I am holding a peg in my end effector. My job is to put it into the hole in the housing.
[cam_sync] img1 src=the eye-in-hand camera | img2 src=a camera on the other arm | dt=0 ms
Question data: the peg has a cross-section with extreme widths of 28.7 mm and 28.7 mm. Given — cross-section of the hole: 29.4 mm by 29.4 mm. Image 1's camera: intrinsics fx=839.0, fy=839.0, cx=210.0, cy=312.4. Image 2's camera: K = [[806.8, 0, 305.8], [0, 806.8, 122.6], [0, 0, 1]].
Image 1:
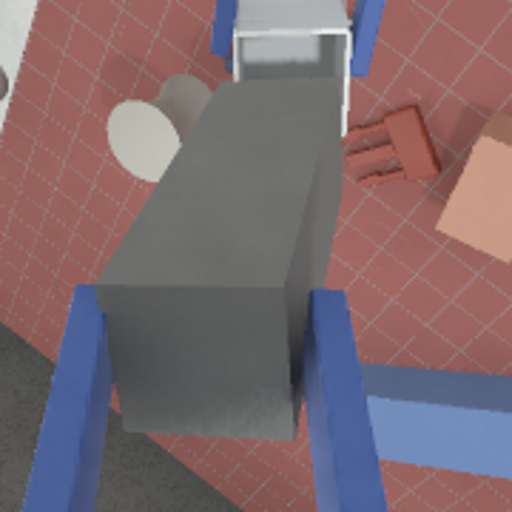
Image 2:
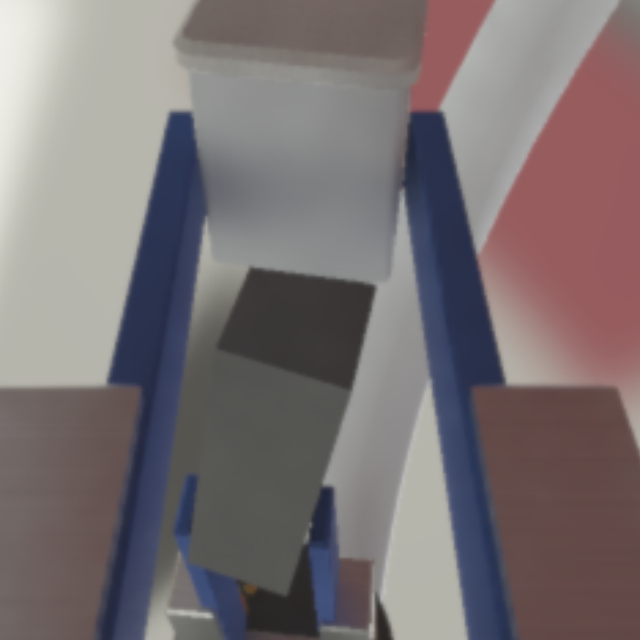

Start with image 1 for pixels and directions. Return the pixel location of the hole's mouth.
[291, 87]
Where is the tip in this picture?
[283, 136]
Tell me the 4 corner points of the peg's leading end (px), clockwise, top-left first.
[221, 81], [340, 76], [343, 188], [232, 189]
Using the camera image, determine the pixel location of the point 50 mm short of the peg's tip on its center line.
[249, 227]
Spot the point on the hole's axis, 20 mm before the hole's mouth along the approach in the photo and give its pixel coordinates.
[293, 117]
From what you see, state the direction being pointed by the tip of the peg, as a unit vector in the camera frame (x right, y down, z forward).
[0.21, -0.54, 0.82]
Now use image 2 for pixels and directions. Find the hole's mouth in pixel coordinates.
[313, 208]
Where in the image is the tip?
[300, 315]
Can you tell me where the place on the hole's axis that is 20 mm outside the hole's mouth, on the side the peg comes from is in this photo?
[313, 276]
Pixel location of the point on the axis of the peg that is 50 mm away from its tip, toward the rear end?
[272, 441]
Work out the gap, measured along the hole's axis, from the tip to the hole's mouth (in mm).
32.7 mm
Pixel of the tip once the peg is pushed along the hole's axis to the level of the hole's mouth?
[298, 209]
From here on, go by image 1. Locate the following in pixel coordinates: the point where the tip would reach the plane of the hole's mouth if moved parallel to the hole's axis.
[281, 85]
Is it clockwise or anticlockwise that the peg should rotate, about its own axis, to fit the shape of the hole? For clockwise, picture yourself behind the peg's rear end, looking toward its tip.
clockwise
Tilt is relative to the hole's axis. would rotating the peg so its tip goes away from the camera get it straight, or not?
no
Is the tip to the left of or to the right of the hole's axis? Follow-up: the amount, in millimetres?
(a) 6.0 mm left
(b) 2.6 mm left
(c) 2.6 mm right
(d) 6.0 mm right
b
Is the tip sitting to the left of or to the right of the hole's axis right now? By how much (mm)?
left, 2.6 mm
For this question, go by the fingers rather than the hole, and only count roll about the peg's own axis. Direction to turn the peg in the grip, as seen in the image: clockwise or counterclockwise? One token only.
clockwise
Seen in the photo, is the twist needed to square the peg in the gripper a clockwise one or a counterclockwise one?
It's a clockwise twist.
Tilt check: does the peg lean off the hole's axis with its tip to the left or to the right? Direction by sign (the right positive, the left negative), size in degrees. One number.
8
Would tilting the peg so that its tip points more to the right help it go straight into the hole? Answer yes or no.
no
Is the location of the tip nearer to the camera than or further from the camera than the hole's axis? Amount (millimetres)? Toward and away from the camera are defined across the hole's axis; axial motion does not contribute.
nearer, 0.8 mm
